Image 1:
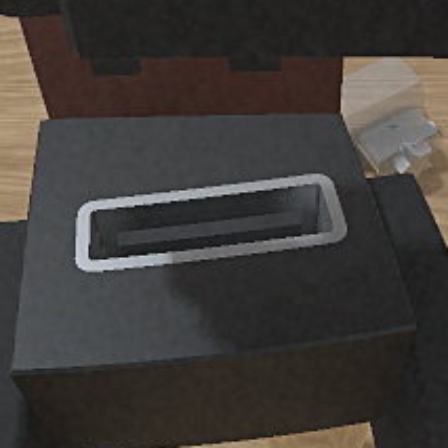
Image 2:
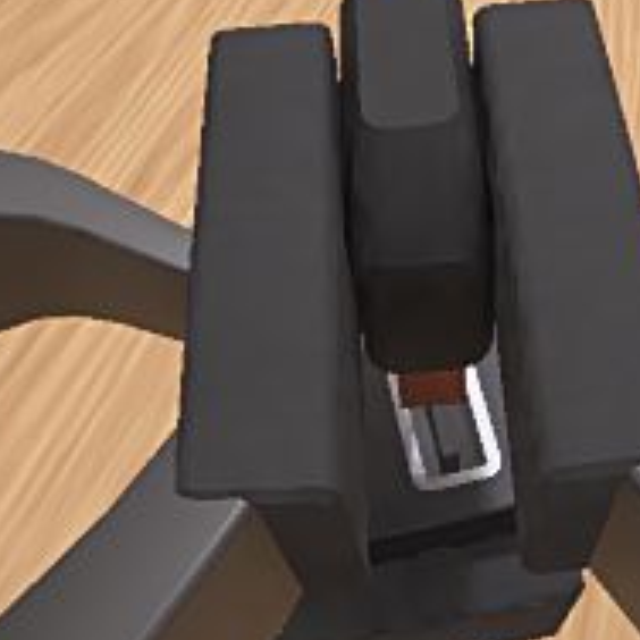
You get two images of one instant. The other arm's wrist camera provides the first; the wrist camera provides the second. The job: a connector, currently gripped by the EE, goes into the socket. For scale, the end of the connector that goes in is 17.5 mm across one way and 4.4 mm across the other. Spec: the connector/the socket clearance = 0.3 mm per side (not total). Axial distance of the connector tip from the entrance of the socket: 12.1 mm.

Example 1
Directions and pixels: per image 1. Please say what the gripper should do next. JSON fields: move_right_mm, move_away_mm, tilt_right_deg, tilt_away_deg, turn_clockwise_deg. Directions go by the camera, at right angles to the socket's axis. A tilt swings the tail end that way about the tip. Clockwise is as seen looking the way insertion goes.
{"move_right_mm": 0.1, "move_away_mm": 0.0, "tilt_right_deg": 0, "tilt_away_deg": 0, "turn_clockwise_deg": -9}
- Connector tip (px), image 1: [193, 95]
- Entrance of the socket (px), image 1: [208, 222]
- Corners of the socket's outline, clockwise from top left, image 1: [90, 211], [320, 183], [334, 231], [88, 261]
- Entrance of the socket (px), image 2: [431, 374]
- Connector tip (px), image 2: [425, 299]
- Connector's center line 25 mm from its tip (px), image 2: [405, 59]
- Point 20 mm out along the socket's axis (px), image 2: [421, 239]
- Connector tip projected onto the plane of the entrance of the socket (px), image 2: [431, 373]
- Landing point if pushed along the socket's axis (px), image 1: [207, 222]
